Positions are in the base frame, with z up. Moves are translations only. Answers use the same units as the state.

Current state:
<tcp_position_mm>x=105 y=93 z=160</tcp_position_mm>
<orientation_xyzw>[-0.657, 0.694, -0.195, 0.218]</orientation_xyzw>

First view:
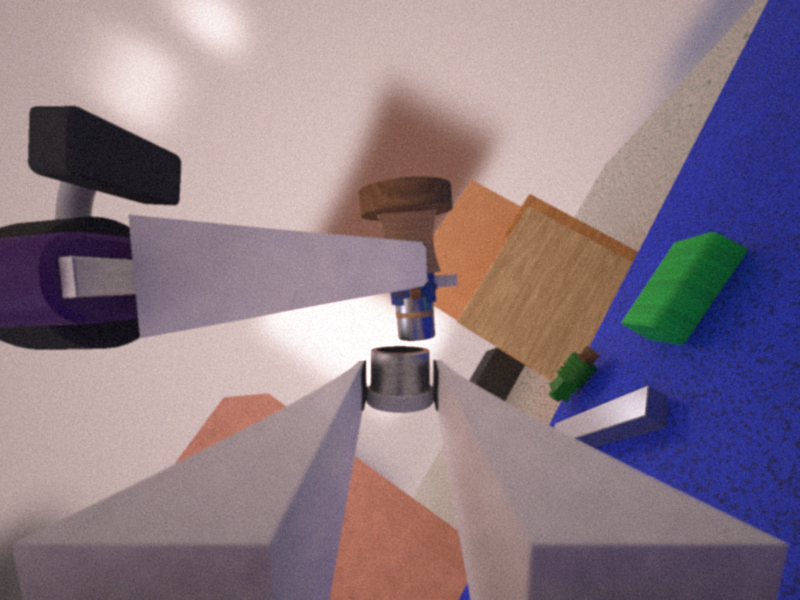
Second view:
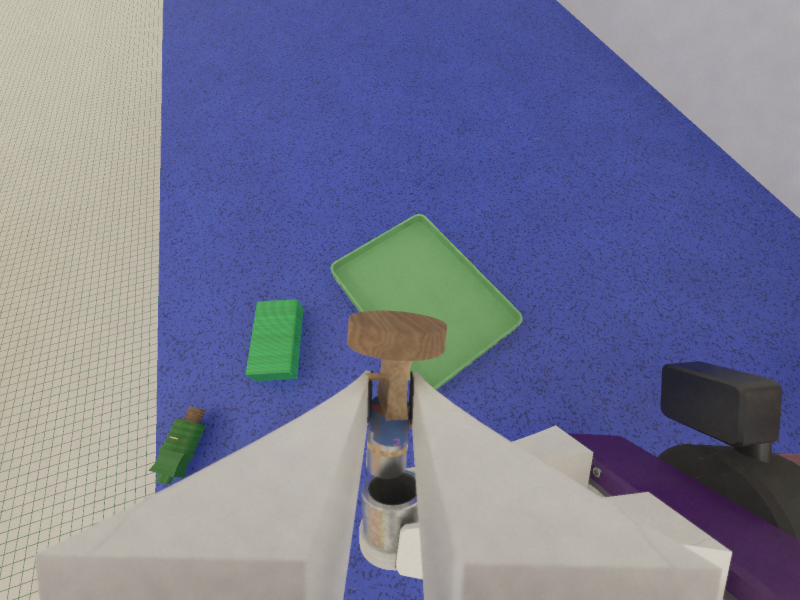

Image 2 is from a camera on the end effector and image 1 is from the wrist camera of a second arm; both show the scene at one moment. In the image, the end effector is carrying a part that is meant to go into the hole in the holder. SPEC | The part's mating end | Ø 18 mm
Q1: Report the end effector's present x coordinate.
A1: 105
